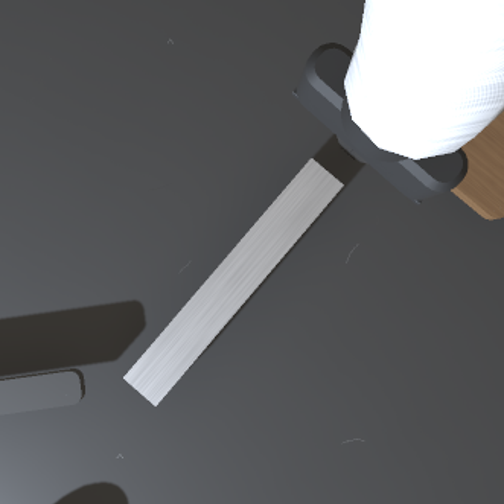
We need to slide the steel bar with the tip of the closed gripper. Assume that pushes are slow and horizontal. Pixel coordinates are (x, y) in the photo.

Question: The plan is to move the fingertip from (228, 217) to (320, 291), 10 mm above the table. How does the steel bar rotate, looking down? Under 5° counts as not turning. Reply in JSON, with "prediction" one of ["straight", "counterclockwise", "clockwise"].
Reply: {"prediction": "clockwise"}
